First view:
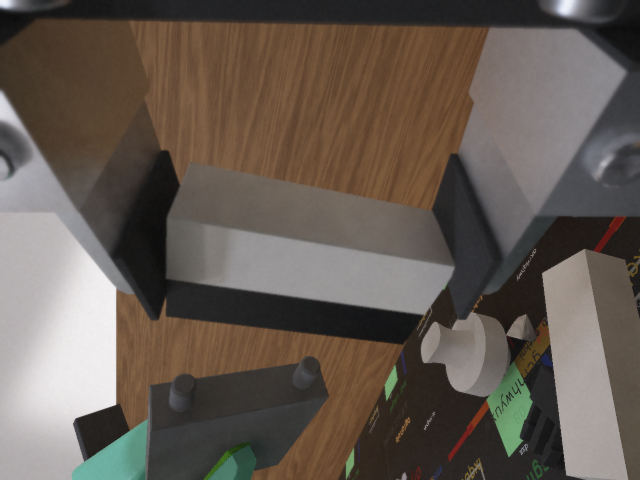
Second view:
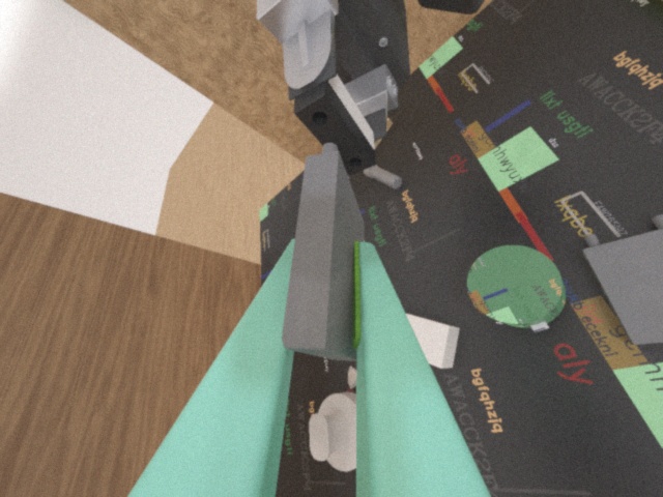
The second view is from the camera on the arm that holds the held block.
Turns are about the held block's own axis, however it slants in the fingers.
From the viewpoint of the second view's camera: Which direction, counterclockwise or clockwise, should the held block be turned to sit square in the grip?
clockwise

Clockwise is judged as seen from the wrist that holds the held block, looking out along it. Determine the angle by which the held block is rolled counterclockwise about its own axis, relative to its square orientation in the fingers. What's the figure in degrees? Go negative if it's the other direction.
18

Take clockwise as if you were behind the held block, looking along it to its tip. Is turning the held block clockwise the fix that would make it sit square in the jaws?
yes

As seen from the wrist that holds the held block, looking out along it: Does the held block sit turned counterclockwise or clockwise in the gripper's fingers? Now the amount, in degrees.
18° counterclockwise
